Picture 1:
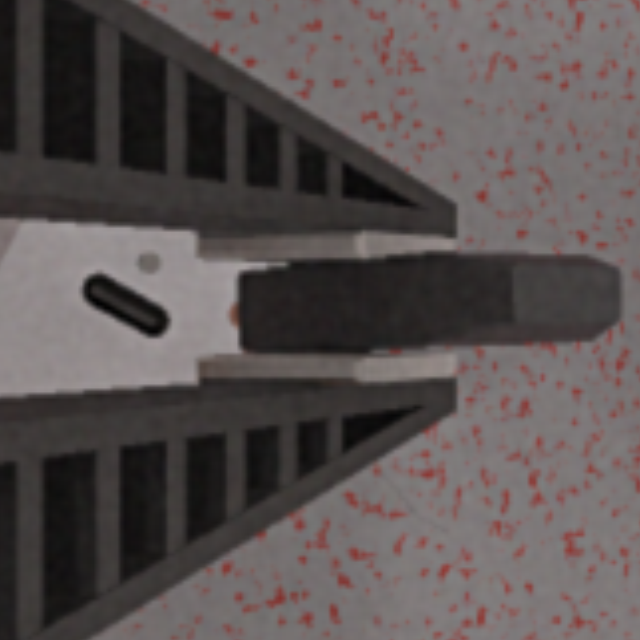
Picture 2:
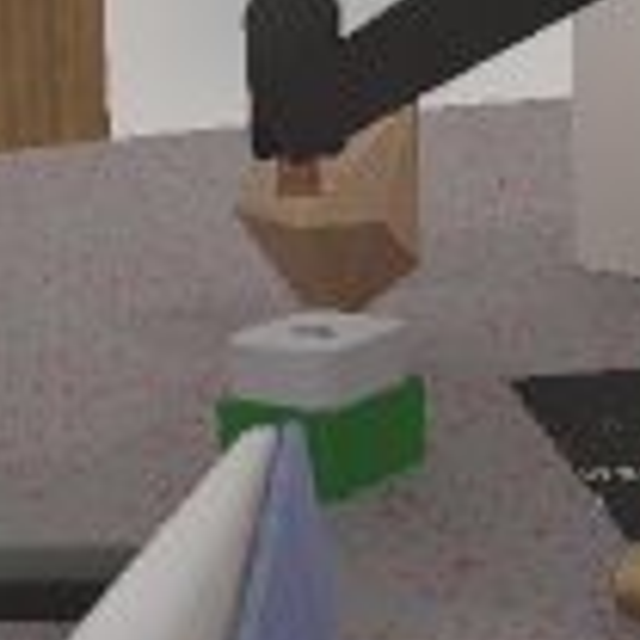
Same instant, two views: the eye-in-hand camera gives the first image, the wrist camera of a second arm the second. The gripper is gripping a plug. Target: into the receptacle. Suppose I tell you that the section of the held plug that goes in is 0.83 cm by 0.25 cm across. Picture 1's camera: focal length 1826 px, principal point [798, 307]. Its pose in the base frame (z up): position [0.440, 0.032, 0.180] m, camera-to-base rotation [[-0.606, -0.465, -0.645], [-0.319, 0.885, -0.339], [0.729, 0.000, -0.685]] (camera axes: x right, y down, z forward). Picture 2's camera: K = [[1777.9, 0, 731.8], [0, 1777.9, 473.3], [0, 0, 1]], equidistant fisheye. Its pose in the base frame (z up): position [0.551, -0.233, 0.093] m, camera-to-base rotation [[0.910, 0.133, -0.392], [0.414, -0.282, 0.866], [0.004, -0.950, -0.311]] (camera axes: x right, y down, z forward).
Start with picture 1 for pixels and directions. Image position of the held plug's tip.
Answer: [273, 314]

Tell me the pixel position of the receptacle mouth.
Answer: [126, 306]

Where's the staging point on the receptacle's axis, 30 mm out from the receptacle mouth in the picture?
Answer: [311, 305]

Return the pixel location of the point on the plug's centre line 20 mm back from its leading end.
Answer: [420, 304]

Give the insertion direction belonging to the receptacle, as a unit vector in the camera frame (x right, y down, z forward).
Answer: [-0.73, 0.00, 0.68]

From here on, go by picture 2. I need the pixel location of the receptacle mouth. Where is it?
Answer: [314, 331]

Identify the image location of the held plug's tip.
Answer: [302, 196]

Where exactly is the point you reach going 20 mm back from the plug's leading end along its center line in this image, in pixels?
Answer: [295, 75]

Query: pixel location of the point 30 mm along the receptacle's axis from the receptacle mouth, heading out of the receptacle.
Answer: [305, 153]

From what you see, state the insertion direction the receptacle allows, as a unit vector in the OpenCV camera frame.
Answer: [0.00, 0.95, 0.31]

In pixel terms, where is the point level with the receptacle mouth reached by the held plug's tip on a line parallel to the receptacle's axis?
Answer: [309, 330]

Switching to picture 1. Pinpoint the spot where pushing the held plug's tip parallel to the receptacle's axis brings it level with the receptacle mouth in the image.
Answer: [138, 314]

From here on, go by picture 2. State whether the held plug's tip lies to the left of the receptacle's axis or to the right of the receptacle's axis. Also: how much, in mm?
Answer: 0.9 mm left

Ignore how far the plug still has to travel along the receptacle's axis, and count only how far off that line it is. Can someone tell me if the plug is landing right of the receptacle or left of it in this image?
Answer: It's landing left of it.

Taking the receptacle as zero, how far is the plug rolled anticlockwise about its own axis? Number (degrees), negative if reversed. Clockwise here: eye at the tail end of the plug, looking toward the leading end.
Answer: 28

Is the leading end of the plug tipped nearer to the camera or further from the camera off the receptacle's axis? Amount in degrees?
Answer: 2° further

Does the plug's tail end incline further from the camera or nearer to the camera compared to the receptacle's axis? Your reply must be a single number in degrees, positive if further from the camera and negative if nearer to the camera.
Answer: -2

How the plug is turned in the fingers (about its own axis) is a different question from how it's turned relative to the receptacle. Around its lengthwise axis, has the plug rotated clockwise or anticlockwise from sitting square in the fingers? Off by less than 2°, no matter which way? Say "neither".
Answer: neither

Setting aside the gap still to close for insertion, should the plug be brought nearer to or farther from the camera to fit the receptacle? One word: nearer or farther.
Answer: nearer

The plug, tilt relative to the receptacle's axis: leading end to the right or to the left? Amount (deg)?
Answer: 1° right

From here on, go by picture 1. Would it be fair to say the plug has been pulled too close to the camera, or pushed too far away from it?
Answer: pushed

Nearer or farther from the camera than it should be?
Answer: farther
